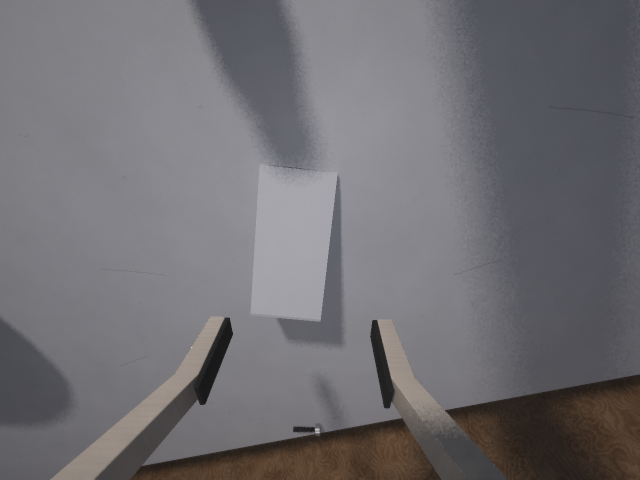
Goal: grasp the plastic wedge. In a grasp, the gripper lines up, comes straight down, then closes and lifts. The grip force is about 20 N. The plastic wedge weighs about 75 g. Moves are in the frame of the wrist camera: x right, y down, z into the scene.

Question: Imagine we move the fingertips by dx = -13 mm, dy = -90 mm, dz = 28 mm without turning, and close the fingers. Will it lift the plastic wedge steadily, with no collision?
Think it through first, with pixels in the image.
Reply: Open fingertips: [226, 157] and [340, 158]
Their height above the table: 8 mm
Way in: clear.
Between the pads: nothing. They close 5 mm short of it.
Answer: No.

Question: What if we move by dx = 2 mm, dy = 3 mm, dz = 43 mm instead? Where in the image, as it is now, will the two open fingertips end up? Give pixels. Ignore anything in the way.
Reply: [256, 307] and [360, 309]

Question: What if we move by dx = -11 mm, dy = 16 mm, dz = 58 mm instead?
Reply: [244, 322] and [339, 323]
